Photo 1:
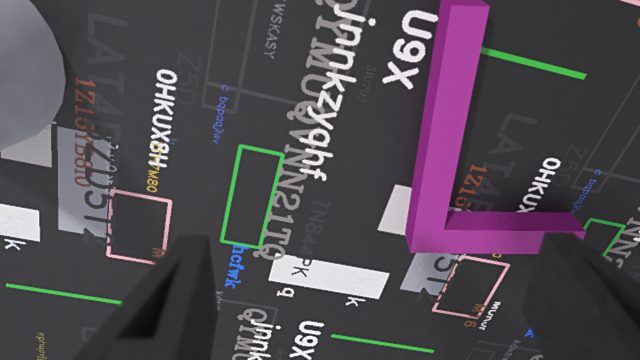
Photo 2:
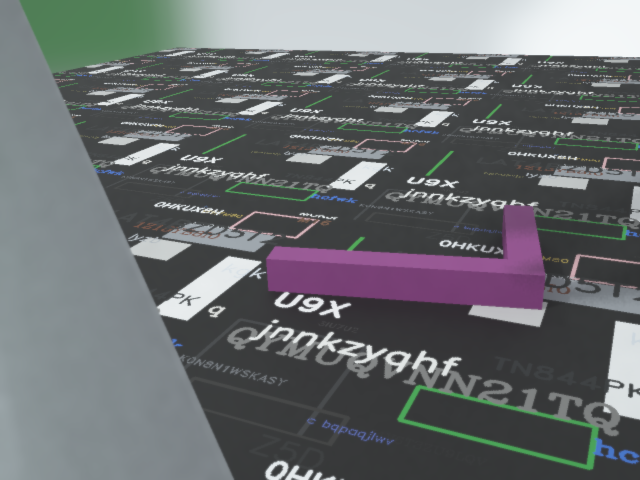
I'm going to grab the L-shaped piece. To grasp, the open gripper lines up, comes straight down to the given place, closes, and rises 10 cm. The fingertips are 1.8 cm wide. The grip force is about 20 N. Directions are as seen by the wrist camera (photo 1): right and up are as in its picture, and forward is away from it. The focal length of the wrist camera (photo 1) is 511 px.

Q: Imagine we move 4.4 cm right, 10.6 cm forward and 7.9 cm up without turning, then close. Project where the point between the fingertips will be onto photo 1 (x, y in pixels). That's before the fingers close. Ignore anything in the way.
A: (459, 13)

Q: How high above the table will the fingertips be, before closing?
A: 0.9 cm

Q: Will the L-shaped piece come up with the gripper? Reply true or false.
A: true

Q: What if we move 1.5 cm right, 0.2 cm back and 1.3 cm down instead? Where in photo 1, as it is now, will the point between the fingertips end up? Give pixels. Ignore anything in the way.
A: (467, 354)

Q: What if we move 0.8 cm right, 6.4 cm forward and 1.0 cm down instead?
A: (379, 267)

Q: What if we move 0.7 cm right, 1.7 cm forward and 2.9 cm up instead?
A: (401, 117)
